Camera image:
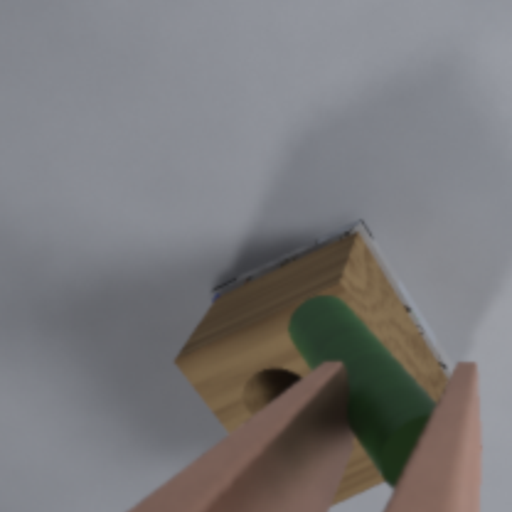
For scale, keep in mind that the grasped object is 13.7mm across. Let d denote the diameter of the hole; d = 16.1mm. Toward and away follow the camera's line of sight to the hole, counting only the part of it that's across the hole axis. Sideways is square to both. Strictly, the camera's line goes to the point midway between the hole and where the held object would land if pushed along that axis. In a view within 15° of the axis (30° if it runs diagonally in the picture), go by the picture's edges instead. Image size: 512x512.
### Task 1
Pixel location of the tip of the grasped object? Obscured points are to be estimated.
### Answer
(321, 324)
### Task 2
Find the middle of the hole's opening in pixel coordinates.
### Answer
(277, 397)
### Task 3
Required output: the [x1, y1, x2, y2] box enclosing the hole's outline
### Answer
[242, 368, 312, 425]
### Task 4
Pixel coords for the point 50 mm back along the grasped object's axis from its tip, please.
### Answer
(402, 429)
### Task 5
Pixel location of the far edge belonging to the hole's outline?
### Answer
(267, 423)
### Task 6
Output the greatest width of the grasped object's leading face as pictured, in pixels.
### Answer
67 px
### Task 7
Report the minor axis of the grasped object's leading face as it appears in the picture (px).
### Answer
57 px
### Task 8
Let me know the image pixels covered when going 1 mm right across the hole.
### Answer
4.3
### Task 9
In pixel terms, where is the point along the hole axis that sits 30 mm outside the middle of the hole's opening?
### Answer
(247, 473)
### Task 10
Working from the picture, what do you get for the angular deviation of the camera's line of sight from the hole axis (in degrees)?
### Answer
33 deg
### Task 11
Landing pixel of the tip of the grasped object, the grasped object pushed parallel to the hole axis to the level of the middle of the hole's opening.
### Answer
(331, 296)
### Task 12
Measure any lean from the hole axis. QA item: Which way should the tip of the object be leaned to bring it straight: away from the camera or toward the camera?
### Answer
The tip should be leaned 13° toward the camera.
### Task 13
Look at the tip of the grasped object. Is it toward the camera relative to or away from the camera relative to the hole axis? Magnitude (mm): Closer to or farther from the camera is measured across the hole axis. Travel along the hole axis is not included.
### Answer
Toward, 30 mm
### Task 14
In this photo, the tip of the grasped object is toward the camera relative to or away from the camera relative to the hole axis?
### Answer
Toward
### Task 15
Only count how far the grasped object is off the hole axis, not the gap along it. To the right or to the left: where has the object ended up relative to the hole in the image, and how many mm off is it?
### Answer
To the right, 3 mm
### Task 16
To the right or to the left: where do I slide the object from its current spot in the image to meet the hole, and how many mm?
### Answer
To the left, 3 mm
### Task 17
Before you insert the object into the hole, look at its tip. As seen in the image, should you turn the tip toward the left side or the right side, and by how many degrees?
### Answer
The right side, 21 degrees
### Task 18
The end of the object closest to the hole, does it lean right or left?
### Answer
It leans left.
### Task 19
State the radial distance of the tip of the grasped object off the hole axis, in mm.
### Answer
30 mm
